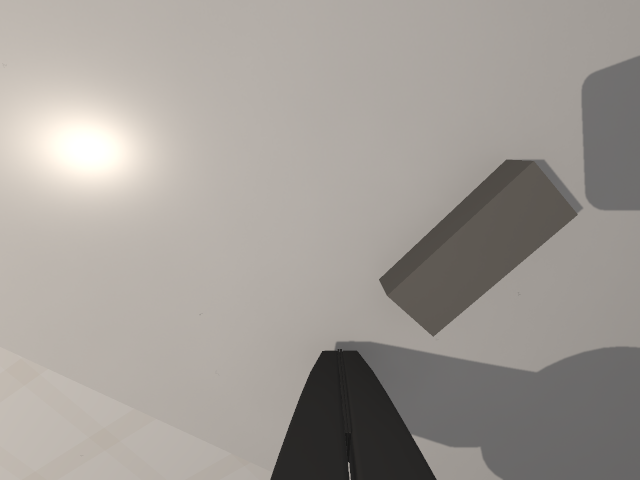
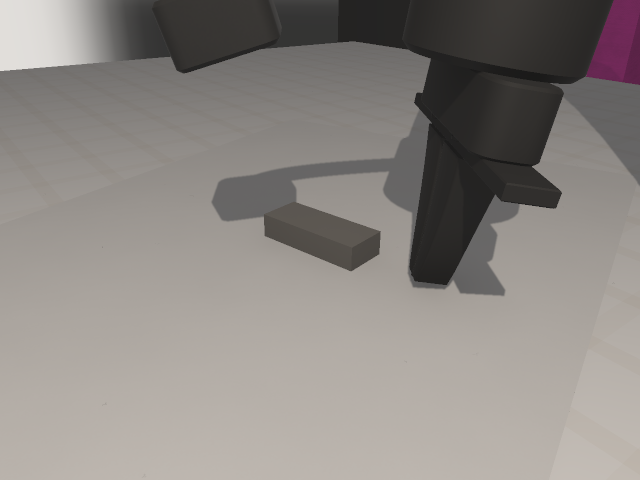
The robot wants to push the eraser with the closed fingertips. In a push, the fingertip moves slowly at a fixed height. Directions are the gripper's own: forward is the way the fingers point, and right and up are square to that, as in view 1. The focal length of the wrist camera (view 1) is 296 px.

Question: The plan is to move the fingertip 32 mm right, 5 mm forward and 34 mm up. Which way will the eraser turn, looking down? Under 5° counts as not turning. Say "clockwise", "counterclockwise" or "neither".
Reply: neither
